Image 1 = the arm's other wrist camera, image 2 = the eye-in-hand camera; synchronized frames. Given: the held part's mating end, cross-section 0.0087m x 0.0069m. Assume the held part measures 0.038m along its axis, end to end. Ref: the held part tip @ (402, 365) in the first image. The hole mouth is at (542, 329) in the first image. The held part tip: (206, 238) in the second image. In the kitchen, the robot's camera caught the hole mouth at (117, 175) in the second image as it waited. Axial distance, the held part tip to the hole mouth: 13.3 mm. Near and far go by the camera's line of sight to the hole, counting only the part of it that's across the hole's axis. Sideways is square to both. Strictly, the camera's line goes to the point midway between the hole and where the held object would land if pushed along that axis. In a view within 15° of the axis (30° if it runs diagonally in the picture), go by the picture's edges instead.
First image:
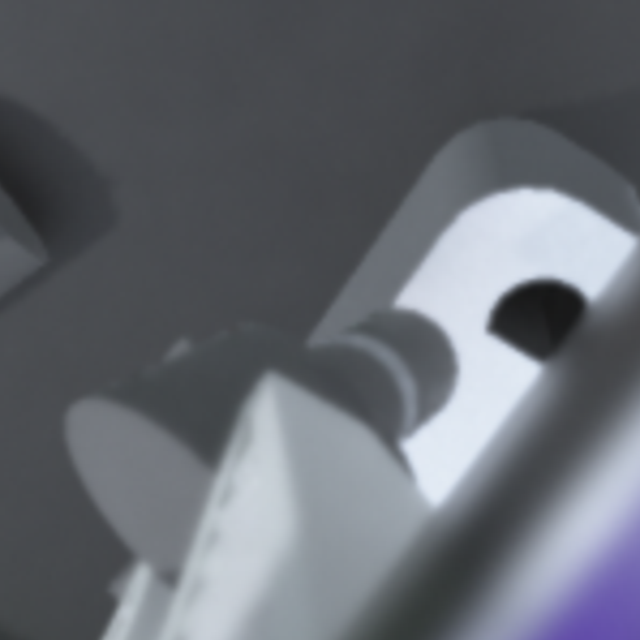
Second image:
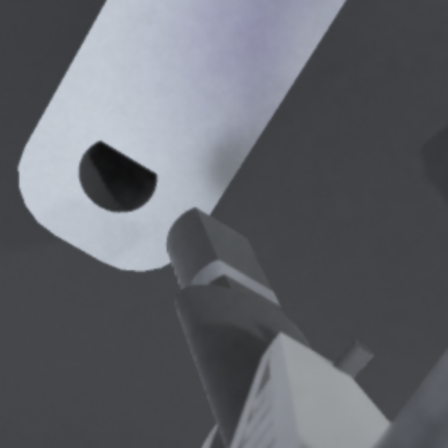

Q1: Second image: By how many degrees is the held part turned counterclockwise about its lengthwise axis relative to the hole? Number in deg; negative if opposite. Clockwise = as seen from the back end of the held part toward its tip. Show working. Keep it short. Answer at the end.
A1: Across its tip, its midline runs from (187, 260) to (225, 215)
Matched to the hole, that would run from (190, 262) to (221, 213)
So it's rolled about 8° clockwise
Answer: -8
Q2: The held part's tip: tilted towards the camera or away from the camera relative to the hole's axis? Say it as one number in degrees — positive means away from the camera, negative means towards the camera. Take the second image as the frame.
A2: -2
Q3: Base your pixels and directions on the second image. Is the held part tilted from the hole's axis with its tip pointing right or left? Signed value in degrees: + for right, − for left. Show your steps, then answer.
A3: Tip at (206, 238)
20 mm back along its center line: (253, 347)
If it were straight, that would be at (180, 314)
The difference has a component of 81.5 px right
At about 11.04 px/mm, that's 81.5 / 11.04 = 7.4 mm
Its back end leans asin(7.4 / 20) = 22° that way, so its tip points left
Answer: -22
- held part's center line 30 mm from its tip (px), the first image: (243, 477)
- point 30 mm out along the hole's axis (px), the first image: (587, 515)
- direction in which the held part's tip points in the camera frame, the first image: [0.29, -0.17, 0.94]
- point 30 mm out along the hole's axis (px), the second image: (55, 271)
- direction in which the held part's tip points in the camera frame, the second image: [-0.34, -0.54, 0.77]
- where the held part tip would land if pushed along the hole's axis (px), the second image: (219, 199)
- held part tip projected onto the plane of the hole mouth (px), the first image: (399, 296)
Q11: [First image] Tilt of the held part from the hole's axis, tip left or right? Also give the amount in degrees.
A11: right, 16°
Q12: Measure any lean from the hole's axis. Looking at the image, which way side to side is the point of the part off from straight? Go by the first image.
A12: Right
